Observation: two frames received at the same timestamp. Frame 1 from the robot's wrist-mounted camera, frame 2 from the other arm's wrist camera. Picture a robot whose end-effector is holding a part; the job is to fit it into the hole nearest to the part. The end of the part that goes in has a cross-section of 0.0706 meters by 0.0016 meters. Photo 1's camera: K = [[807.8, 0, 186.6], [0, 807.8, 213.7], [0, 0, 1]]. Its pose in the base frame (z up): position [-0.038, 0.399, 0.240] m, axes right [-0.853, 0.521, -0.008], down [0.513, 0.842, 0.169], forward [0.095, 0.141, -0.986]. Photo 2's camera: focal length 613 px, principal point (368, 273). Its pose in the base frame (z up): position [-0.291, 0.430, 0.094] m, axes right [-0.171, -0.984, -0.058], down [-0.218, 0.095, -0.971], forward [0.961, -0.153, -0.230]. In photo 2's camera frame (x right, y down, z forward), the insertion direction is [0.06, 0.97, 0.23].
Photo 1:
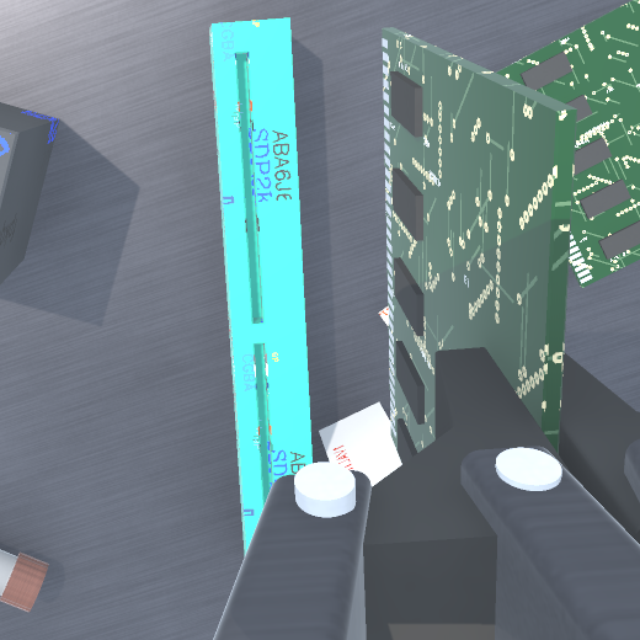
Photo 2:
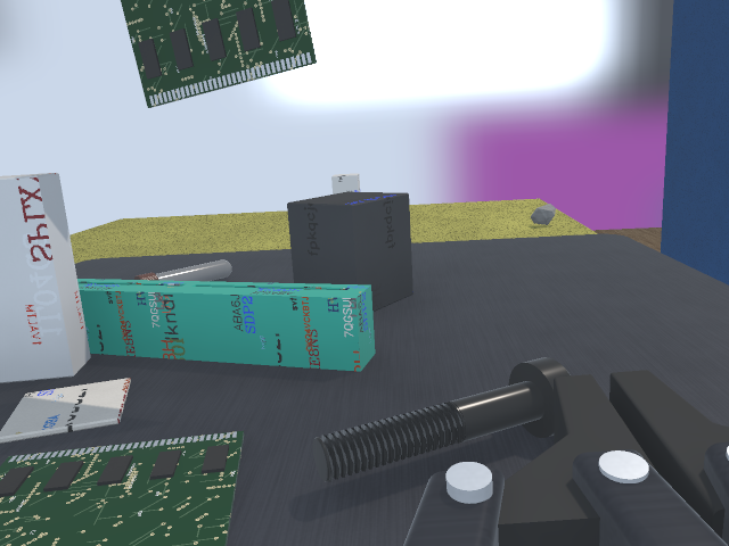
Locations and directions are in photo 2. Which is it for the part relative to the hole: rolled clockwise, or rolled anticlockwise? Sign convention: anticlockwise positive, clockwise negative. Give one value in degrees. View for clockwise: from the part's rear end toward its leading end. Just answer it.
1
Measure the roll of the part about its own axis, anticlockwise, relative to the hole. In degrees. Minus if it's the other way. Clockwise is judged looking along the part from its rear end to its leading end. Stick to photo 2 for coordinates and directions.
1
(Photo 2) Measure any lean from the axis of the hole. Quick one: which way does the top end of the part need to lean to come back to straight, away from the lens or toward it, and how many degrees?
Toward the lens, 5°
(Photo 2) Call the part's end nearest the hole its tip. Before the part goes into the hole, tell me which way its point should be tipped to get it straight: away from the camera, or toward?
Away
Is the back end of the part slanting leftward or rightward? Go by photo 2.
It slants leftward.
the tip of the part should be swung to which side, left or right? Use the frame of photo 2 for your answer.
left
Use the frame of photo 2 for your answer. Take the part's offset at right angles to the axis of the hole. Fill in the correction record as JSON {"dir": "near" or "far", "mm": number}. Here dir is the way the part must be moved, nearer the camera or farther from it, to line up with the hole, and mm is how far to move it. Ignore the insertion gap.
{"dir": "far", "mm": 15.9}
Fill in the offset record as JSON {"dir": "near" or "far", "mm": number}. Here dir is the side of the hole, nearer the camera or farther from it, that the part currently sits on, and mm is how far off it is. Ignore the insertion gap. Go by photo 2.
{"dir": "near", "mm": 15.9}
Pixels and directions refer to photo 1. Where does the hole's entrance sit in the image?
(250, 192)
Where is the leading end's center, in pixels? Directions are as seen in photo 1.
(391, 248)
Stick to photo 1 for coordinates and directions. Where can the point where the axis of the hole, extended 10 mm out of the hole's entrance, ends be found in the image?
(253, 198)
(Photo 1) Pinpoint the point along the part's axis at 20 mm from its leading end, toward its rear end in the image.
(423, 299)
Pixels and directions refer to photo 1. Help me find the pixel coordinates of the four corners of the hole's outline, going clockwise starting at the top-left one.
(236, 54), (247, 53), (263, 322), (253, 323)
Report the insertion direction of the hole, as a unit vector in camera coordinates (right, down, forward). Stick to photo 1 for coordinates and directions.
[0.01, -0.17, 0.99]
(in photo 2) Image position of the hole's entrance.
(267, 287)
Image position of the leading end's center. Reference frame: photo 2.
(228, 86)
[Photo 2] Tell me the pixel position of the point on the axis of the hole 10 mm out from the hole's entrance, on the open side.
(265, 264)
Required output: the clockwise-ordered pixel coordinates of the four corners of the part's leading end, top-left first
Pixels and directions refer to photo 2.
(150, 107), (311, 63), (313, 64), (153, 107)
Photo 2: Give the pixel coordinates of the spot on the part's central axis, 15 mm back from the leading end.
(218, 44)
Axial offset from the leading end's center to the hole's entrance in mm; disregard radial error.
81.1 mm
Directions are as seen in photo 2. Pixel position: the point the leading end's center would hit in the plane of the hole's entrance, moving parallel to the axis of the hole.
(251, 298)
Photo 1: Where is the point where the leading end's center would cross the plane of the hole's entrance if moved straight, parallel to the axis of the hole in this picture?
(316, 182)
